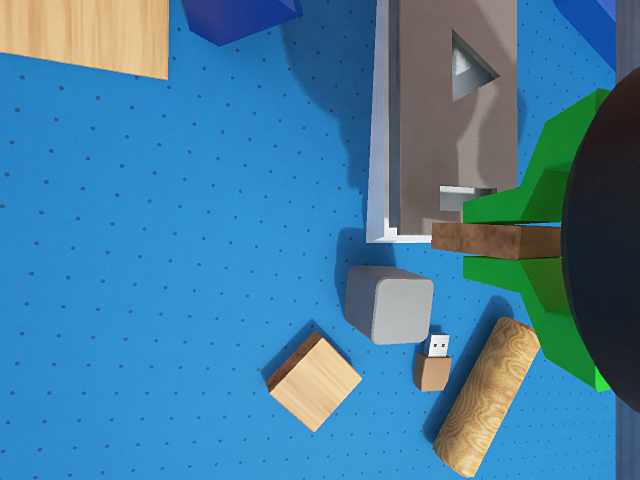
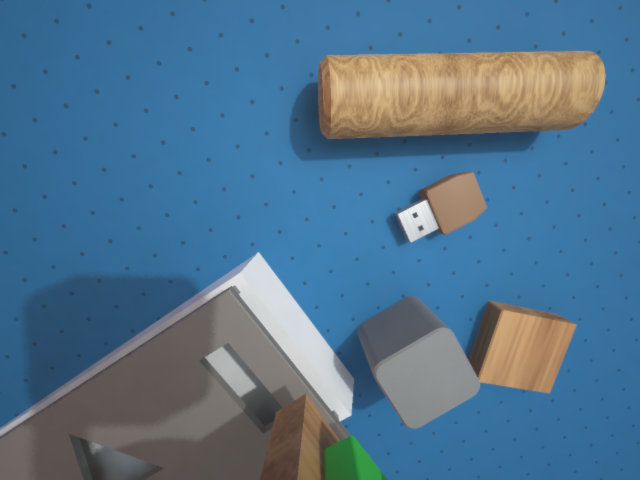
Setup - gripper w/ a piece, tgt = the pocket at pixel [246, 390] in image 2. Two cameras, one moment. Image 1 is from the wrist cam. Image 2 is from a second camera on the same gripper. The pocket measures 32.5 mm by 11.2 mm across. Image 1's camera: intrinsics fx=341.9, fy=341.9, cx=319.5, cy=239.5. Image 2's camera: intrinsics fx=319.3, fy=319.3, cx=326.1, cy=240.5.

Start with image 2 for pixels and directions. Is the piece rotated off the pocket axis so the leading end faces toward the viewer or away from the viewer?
away
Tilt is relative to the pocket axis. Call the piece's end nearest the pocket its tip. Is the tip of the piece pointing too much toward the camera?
No
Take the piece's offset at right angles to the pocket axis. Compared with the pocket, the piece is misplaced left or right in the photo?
Right
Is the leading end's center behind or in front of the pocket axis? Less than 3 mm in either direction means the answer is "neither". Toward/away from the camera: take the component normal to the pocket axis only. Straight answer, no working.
neither
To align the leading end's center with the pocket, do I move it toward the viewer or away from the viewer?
toward
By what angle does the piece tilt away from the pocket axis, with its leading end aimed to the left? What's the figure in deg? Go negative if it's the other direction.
-2
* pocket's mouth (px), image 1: [469, 198]
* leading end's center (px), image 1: [459, 235]
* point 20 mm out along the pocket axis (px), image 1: [508, 193]
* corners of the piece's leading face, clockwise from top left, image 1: [432, 223], [486, 224], [484, 245], [430, 247]
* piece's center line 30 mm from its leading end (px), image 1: [539, 241]
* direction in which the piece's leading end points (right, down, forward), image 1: [-0.46, -0.08, 0.88]
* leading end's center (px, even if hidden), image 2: [323, 445]
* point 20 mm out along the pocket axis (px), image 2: [227, 446]
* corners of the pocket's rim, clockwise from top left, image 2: [199, 360], [228, 342], [291, 417], [263, 433]
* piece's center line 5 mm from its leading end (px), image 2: [323, 460]
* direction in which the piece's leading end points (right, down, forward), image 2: [0.00, -0.11, 0.99]
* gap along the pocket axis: 14 mm
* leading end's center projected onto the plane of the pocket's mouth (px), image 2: [323, 406]
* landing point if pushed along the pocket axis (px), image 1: [435, 235]
